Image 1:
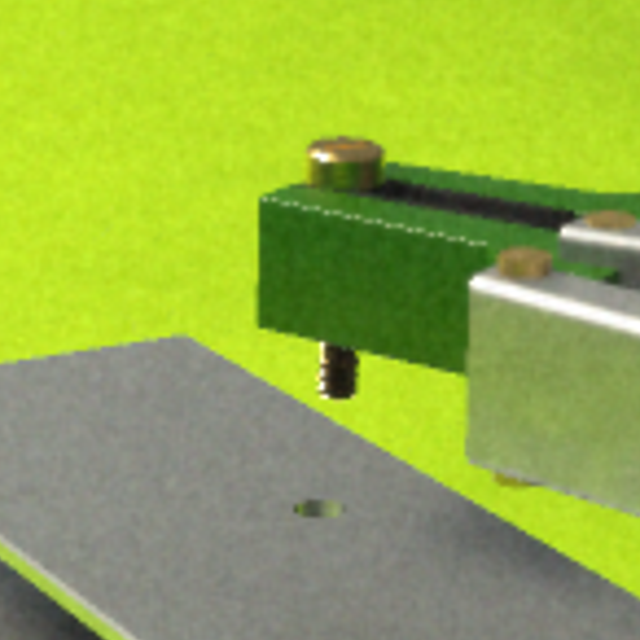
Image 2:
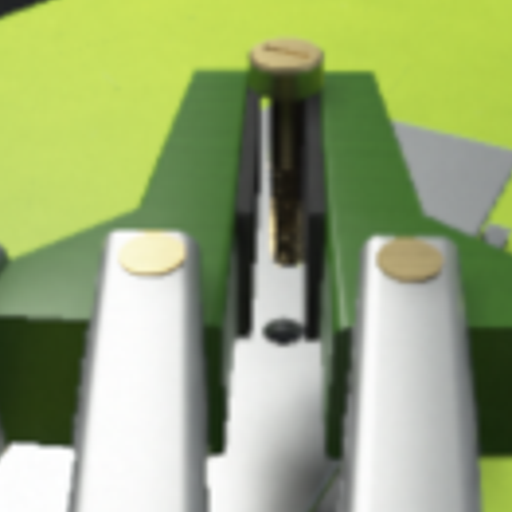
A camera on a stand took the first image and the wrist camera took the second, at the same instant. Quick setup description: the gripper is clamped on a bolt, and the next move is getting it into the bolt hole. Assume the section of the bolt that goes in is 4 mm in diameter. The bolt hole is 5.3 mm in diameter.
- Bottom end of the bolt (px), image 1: (337, 393)
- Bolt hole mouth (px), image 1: (320, 508)
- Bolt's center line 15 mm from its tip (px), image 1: (342, 247)
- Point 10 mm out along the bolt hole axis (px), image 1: (321, 412)
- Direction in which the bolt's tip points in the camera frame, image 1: [-0.05, 0.97, 0.24]
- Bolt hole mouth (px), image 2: (283, 331)
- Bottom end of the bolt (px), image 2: (288, 258)
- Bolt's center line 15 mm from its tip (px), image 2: (287, 141)
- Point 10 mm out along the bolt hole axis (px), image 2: (284, 264)
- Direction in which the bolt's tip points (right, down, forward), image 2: [0.02, 0.86, 0.50]
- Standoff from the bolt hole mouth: 12.1 mm
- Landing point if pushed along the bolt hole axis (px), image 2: (286, 340)
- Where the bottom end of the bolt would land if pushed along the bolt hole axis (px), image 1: (335, 510)
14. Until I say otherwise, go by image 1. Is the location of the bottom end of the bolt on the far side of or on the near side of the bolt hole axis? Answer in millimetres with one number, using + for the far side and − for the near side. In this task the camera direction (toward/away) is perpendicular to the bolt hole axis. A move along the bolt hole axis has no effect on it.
-0.5
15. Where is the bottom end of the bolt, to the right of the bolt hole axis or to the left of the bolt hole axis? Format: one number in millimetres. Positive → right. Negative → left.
1.5
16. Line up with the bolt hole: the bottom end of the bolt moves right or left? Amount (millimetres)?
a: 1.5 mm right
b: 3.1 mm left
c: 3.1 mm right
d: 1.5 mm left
d
